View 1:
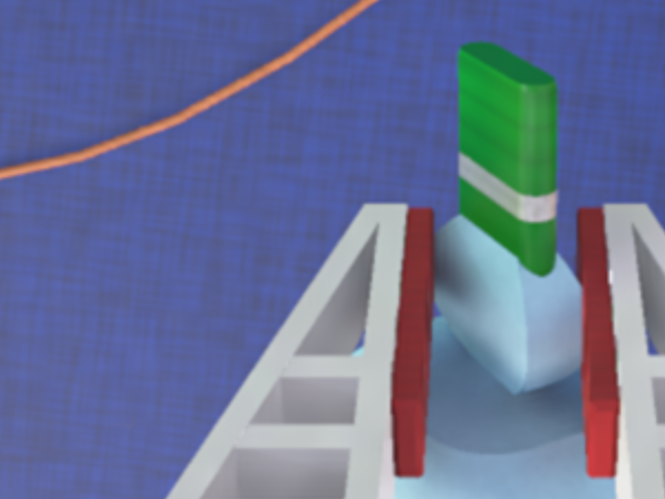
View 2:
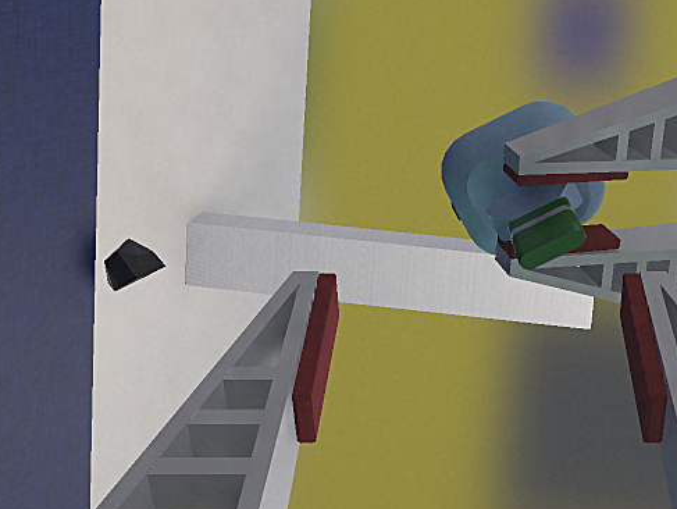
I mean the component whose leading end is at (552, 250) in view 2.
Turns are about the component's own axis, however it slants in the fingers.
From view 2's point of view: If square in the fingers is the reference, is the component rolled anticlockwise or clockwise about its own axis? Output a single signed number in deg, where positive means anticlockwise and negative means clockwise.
29.7
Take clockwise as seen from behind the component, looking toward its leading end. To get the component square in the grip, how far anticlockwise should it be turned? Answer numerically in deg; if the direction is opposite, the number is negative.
29.7
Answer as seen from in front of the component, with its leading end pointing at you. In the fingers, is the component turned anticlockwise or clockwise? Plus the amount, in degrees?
Anticlockwise, 29.7°
